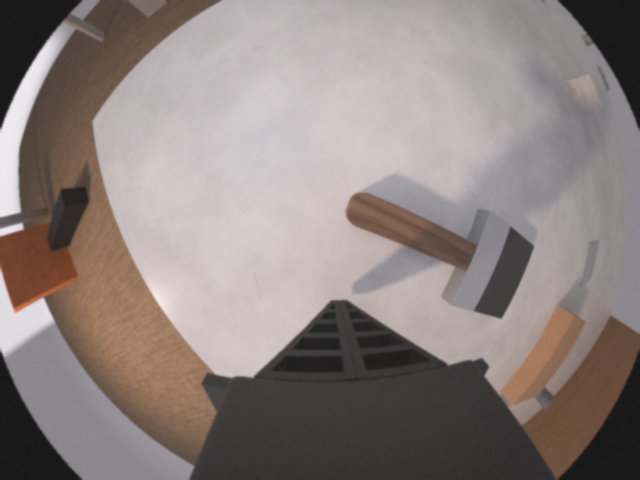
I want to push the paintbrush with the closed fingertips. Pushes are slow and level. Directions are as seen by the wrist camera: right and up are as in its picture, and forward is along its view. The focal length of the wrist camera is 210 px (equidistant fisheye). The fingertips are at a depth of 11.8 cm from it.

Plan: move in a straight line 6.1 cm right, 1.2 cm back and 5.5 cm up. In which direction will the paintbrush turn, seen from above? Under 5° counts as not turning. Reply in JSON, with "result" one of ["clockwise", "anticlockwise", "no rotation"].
{"result": "clockwise"}
